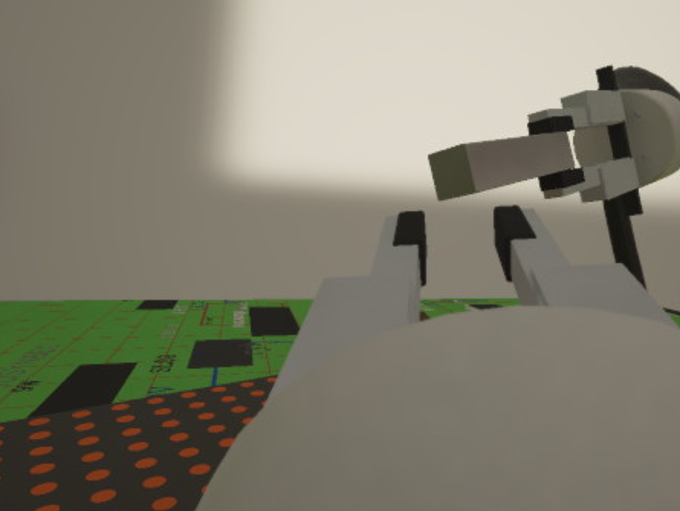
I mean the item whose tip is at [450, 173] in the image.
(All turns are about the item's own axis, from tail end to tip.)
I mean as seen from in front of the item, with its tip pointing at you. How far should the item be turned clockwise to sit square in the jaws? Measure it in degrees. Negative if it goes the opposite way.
+2
